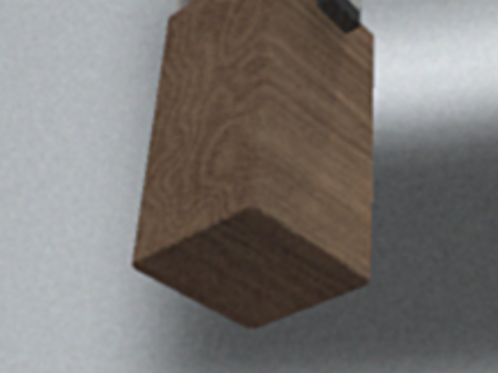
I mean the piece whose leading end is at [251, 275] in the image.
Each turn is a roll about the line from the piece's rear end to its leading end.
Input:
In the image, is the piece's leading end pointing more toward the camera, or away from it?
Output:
toward

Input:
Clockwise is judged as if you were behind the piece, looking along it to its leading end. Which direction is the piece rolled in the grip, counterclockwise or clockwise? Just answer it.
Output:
clockwise

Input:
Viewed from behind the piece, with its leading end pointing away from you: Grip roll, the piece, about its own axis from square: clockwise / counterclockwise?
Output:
clockwise

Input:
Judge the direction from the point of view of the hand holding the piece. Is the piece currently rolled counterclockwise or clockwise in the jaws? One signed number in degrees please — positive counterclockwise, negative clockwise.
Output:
-4
